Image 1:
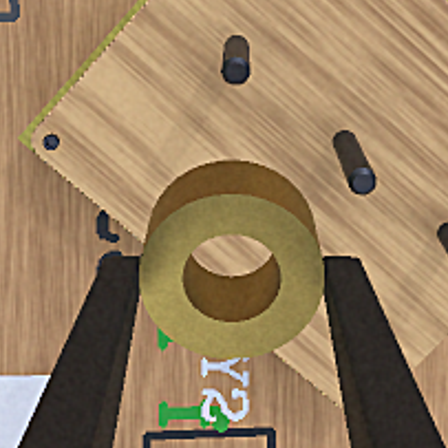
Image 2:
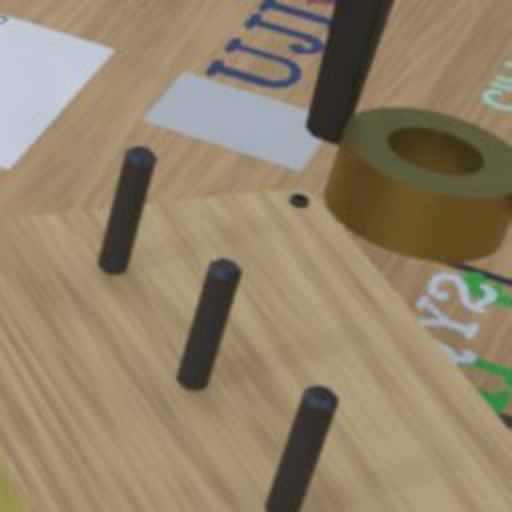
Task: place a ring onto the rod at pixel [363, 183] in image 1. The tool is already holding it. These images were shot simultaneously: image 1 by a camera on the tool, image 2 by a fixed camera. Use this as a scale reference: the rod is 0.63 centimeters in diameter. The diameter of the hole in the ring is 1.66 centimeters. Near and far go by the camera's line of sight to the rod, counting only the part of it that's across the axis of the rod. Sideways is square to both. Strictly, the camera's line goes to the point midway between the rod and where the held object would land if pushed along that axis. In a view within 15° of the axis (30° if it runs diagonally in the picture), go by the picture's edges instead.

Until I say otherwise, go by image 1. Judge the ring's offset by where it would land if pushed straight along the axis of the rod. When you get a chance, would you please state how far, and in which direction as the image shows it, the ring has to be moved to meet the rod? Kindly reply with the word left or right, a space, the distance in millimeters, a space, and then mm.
right 27.9 mm
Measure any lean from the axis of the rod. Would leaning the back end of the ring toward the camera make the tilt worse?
No
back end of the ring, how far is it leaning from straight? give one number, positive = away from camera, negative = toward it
+5°
